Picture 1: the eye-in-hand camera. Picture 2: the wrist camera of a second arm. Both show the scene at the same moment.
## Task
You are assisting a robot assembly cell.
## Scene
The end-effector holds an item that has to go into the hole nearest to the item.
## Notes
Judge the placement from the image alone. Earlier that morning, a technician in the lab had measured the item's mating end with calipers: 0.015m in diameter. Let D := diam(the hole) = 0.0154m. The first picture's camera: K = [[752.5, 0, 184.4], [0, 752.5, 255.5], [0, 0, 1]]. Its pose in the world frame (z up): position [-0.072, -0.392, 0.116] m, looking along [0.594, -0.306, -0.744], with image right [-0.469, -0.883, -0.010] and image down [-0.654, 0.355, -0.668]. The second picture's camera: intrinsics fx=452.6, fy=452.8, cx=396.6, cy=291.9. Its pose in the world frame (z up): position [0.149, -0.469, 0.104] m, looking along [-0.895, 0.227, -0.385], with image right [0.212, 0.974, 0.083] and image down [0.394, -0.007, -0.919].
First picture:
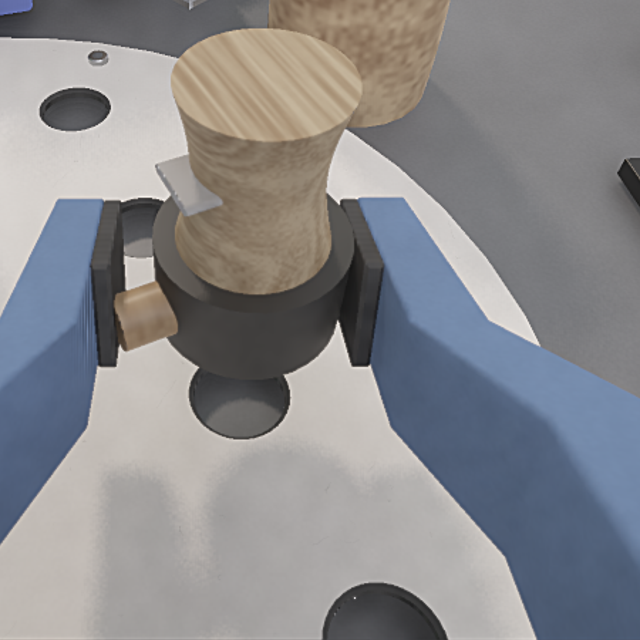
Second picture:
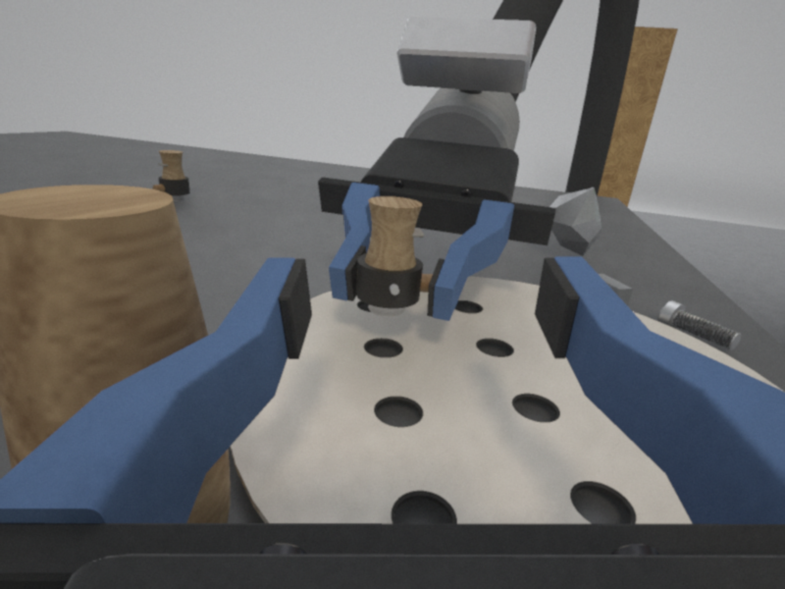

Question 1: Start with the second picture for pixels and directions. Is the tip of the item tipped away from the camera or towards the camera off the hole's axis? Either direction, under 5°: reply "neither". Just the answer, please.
neither
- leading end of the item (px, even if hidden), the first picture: (244, 329)
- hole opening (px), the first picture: (239, 393)
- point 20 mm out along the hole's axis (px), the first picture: (245, 321)
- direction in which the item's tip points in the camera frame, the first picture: [0.01, 0.67, 0.75]
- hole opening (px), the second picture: (383, 347)
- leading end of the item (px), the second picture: (386, 309)
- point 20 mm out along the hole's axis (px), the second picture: (387, 305)
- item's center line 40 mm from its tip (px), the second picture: (394, 214)
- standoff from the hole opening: 18.0 mm
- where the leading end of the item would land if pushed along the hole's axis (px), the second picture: (383, 347)
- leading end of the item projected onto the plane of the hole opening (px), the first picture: (239, 393)
